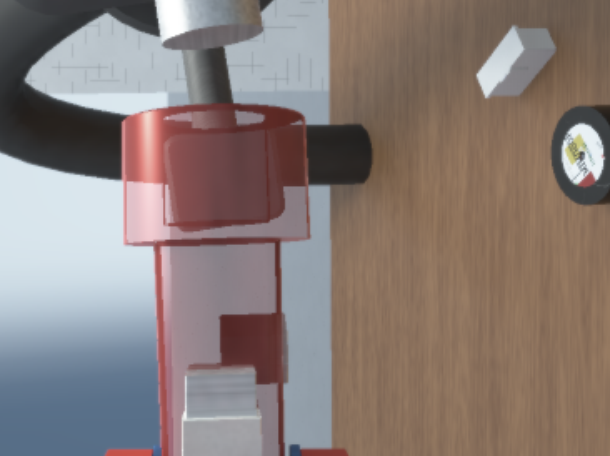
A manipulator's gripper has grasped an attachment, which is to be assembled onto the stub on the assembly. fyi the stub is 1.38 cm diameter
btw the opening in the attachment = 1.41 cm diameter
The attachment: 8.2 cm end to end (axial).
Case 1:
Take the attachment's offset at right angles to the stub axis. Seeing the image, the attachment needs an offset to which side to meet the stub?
The right
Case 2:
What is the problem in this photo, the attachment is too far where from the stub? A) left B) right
A
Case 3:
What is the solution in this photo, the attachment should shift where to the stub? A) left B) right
B
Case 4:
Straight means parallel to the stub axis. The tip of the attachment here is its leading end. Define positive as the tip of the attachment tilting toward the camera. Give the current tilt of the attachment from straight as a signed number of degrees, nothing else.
-3
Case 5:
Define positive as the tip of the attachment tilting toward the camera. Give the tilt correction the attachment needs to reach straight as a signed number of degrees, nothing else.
3
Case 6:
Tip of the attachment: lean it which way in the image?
Left
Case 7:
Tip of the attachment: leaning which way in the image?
Right
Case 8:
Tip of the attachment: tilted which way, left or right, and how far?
7° to the right
